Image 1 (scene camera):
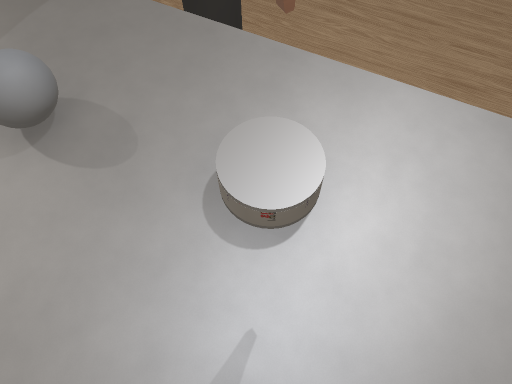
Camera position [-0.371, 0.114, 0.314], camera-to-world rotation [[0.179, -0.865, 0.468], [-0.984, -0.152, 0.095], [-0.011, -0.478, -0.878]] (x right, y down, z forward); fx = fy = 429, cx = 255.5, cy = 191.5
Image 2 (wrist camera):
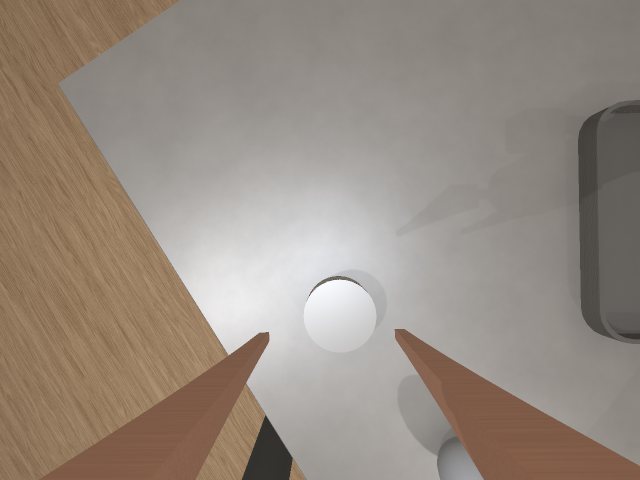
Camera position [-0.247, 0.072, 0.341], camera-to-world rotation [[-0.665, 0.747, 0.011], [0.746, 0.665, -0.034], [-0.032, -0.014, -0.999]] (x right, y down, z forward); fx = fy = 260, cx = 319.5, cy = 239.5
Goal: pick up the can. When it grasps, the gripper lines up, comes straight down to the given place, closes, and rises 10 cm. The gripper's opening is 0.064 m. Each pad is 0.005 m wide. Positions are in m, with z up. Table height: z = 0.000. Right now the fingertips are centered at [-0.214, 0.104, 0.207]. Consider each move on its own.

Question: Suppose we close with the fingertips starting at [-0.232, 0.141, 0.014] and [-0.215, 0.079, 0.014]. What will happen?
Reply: A finger hits the can on the way in.

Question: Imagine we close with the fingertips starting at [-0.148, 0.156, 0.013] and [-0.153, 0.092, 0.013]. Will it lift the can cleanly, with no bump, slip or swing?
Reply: No

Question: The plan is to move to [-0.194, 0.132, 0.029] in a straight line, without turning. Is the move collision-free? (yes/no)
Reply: no
